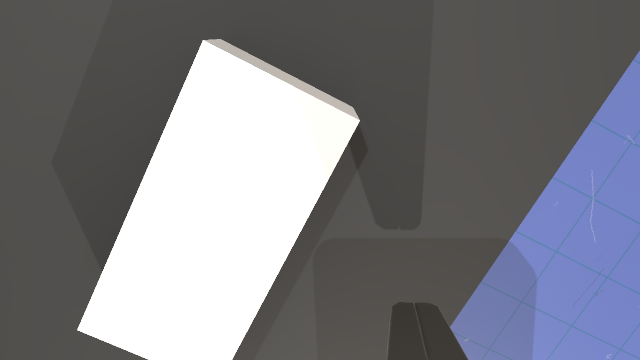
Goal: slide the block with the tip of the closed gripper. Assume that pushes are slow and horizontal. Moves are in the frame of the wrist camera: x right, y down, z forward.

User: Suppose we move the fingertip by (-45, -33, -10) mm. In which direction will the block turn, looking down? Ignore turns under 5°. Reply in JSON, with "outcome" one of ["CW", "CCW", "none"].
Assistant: {"outcome": "CCW"}
